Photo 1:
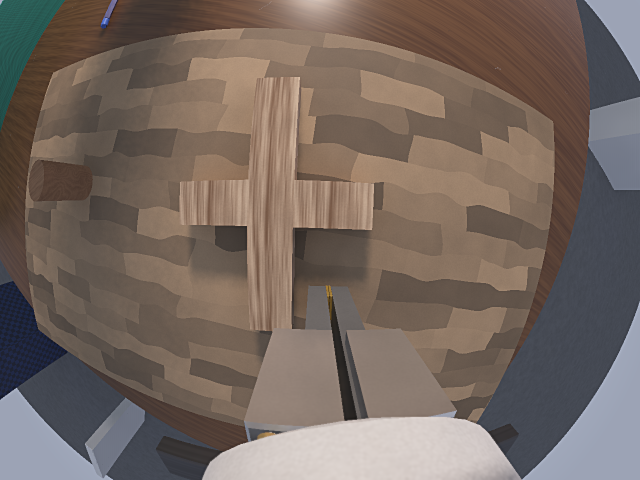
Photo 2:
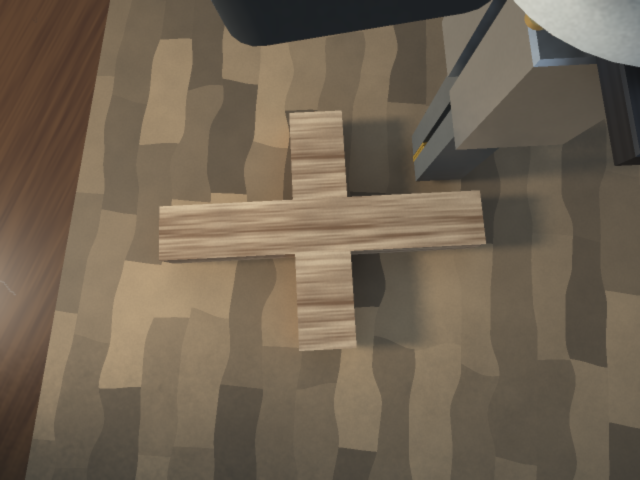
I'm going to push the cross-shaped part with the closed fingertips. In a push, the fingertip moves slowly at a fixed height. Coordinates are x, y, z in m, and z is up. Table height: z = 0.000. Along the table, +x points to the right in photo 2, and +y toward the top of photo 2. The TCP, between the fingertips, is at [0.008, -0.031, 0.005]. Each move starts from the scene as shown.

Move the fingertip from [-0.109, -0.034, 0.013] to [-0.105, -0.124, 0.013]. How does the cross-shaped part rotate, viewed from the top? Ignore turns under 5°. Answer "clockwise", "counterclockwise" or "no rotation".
counterclockwise

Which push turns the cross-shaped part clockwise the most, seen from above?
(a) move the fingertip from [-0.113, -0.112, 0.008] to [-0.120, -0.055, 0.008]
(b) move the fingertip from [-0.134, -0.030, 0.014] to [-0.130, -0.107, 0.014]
(a)

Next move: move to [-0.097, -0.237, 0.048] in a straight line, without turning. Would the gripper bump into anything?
Yes

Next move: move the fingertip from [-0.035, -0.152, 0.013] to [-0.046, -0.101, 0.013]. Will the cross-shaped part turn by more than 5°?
No.

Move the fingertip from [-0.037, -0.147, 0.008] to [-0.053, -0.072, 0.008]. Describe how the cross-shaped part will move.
It slides along with almost no turn.

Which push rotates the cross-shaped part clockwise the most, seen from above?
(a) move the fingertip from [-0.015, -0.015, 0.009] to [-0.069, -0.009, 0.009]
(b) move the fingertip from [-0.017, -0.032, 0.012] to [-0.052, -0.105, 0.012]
(b)
